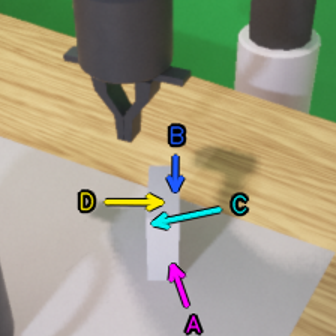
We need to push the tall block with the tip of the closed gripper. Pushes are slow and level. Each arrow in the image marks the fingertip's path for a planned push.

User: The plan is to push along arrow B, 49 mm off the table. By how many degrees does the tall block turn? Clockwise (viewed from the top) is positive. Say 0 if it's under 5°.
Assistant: 15
